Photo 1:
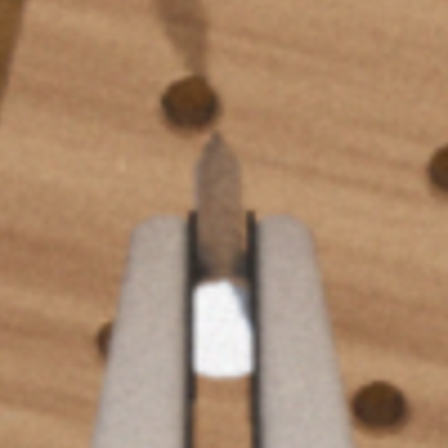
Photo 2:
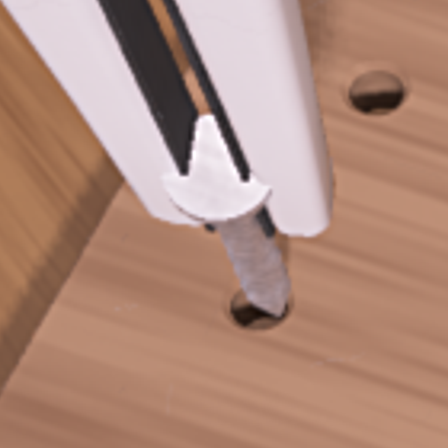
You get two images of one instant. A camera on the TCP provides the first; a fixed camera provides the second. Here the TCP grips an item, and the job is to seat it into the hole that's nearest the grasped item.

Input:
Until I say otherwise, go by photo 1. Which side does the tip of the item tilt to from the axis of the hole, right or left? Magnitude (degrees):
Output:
left, 1.3 degrees
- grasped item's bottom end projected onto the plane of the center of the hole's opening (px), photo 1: [216, 126]
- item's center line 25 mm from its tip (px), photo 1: [223, 321]
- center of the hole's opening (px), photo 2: [258, 301]
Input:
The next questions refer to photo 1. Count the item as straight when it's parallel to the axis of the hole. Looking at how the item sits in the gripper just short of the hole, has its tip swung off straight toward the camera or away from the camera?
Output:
Its tip has swung 11.7° toward the camera.
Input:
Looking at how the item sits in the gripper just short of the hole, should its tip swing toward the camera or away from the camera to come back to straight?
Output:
Its tip should swing 11.7° away from the camera.
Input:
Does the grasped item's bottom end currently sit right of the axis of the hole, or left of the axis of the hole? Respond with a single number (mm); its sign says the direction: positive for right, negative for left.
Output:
2.2
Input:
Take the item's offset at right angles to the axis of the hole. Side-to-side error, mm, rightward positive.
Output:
2.2 mm
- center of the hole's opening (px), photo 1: [189, 105]
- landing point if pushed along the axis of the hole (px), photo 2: [281, 323]
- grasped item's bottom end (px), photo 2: [278, 312]
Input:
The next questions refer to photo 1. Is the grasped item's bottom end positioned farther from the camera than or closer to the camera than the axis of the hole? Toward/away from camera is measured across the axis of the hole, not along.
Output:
farther
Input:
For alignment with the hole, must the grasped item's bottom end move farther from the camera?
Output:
no
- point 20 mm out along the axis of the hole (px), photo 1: [186, 200]
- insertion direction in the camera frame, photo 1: [0.12, -0.35, 0.93]
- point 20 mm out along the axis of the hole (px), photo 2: [215, 140]
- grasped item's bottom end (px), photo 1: [216, 132]
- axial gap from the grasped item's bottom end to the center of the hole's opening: 1.4 mm
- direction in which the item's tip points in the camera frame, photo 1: [0.08, -0.53, 0.84]
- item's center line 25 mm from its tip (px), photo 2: [220, 172]
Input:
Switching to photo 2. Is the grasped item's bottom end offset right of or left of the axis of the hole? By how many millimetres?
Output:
right, 1.3 mm
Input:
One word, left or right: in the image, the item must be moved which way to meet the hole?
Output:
left
